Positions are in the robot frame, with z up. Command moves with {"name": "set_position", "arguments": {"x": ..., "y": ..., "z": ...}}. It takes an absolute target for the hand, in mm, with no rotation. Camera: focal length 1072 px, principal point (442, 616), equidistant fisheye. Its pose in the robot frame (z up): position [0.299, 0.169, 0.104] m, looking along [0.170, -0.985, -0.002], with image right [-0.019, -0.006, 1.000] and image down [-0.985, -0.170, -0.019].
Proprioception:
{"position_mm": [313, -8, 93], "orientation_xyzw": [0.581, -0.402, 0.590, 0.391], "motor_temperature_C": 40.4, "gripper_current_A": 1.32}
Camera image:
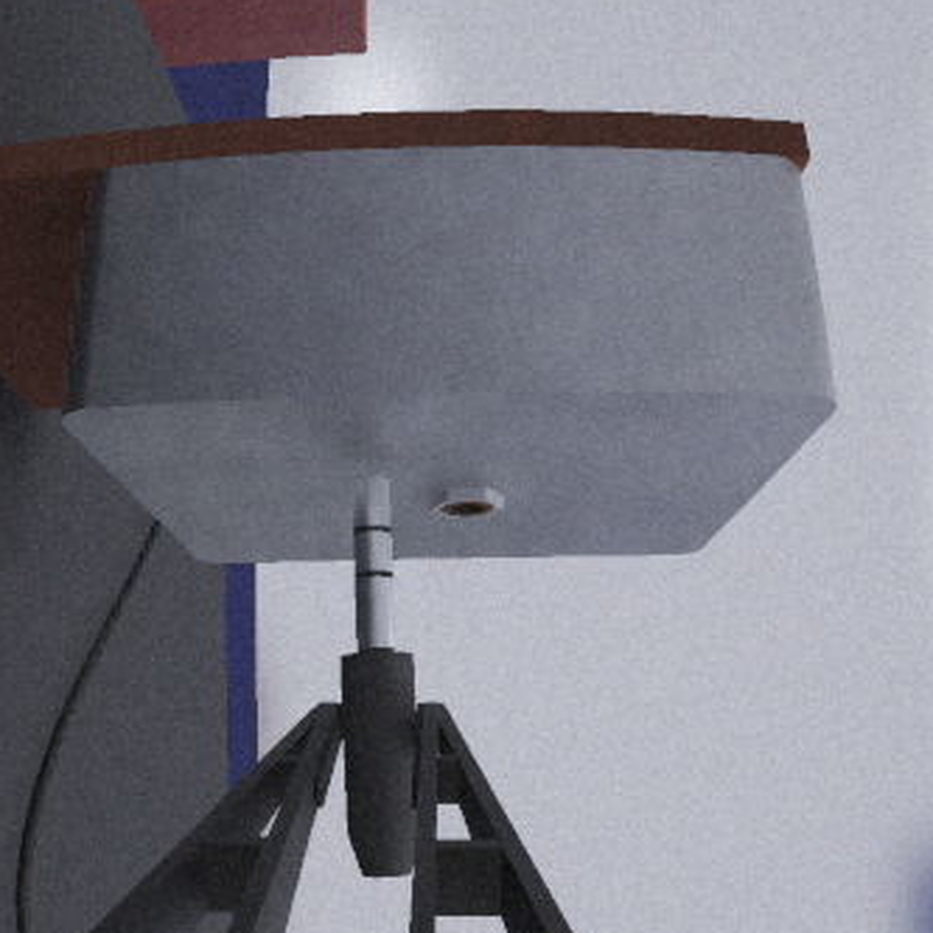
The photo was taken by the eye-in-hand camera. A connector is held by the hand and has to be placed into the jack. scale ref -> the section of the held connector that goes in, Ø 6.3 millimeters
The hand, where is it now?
[313, -8, 93]

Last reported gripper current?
1.32 A
